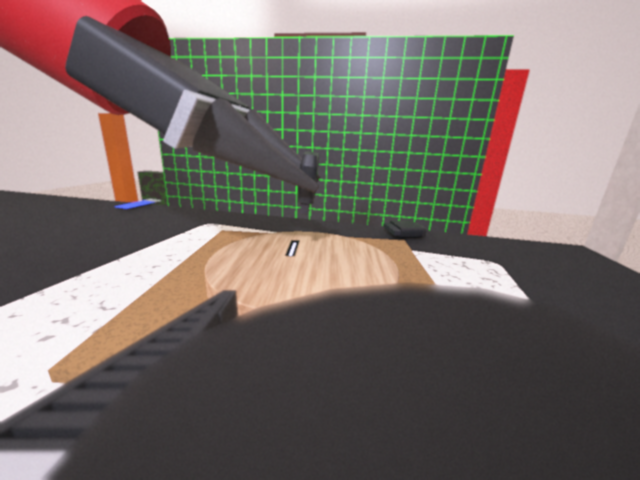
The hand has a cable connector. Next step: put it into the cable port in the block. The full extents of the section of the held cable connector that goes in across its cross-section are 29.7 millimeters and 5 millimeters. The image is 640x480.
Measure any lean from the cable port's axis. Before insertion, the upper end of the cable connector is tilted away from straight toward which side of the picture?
Right

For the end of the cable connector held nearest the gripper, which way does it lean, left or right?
right

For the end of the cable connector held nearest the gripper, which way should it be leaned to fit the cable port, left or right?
left

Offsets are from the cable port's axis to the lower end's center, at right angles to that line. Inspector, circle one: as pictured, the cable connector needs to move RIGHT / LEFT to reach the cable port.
Left

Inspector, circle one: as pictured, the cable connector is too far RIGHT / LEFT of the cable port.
Right

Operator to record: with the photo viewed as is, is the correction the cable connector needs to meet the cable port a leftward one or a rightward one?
Leftward
